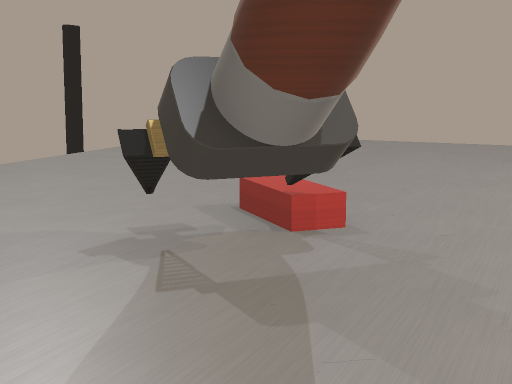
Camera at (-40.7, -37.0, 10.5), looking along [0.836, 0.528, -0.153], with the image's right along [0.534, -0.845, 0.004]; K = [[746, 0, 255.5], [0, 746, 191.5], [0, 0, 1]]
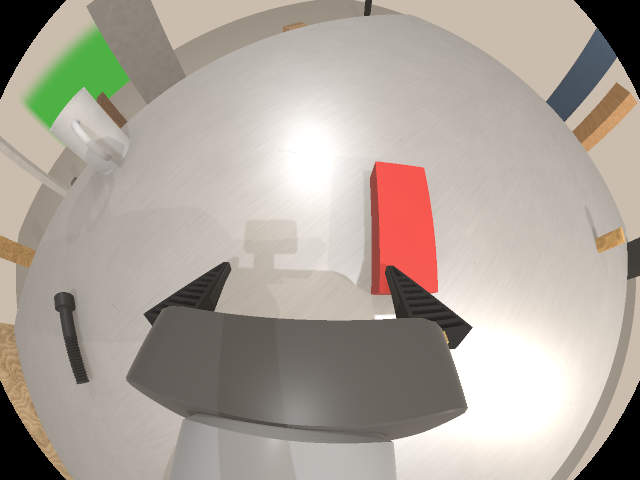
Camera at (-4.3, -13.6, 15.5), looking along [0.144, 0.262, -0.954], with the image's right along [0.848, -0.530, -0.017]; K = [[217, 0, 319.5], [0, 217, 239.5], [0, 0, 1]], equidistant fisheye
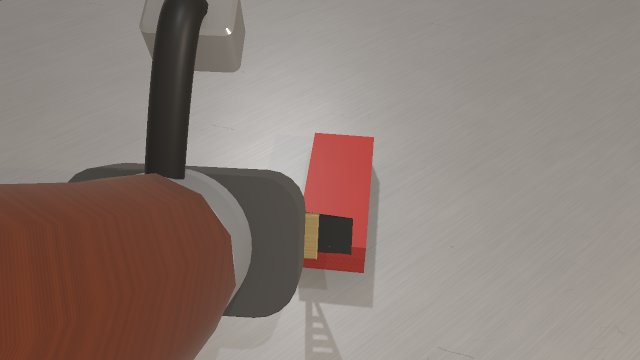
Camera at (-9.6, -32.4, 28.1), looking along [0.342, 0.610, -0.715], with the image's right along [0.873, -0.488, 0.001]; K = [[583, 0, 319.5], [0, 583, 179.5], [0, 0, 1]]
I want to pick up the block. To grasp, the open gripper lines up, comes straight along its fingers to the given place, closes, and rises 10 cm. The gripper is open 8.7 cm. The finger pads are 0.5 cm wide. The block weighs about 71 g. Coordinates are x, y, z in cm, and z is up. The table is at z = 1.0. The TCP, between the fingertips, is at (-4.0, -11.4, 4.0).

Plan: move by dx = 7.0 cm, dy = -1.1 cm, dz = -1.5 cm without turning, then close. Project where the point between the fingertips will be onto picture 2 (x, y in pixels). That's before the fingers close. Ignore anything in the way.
(406, 229)

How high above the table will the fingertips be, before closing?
1.5 cm

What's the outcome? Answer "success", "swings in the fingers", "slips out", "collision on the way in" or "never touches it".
success

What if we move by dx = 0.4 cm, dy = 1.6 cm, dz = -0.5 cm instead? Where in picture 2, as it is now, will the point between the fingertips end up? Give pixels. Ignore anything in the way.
(299, 243)

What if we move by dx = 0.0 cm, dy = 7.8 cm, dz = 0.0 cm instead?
(247, 169)

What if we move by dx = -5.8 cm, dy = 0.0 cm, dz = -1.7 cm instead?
(230, 319)
